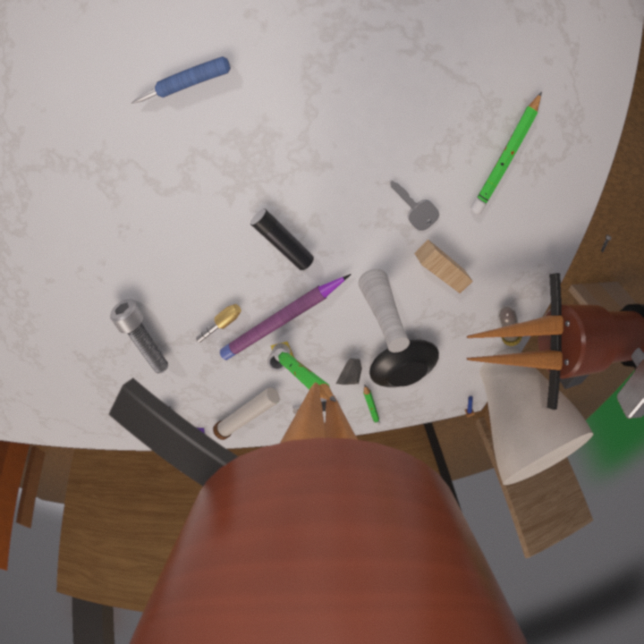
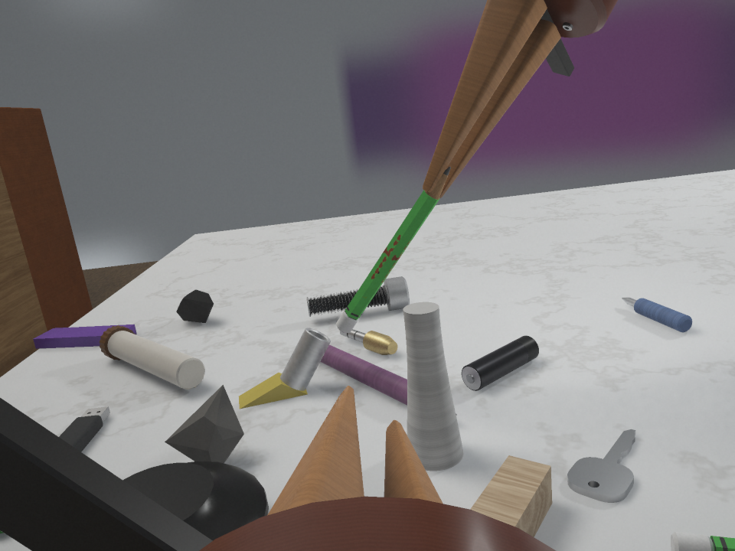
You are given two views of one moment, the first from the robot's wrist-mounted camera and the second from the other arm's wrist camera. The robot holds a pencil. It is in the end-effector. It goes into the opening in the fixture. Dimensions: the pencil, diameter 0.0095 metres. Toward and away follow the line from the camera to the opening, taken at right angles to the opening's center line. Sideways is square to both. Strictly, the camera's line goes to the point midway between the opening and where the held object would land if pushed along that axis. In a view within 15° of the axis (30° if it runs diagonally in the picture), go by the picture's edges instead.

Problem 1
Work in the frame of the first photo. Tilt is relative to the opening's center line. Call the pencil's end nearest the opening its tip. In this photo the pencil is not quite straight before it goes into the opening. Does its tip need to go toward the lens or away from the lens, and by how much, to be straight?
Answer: Toward the lens, 12°

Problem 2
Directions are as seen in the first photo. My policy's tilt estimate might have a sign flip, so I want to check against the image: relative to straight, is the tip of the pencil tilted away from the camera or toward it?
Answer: The tip is tilted away from the camera.

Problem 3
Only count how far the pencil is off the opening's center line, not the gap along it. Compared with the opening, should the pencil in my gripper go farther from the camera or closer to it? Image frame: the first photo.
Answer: It should go farther from the camera.

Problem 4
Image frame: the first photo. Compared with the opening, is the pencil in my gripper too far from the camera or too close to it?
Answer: It's too close to the camera.
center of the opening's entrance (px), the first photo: (276, 362)
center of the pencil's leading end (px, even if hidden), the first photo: (279, 354)
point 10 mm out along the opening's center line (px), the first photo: (275, 366)
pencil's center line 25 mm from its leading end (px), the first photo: (288, 361)
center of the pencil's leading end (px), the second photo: (342, 328)
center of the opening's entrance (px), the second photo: (318, 334)
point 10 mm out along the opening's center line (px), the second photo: (326, 319)
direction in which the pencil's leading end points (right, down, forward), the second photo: [-0.49, 0.75, 0.45]
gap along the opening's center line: 10 mm
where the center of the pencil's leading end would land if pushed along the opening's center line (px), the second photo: (334, 344)
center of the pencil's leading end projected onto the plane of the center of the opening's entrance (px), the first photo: (281, 350)
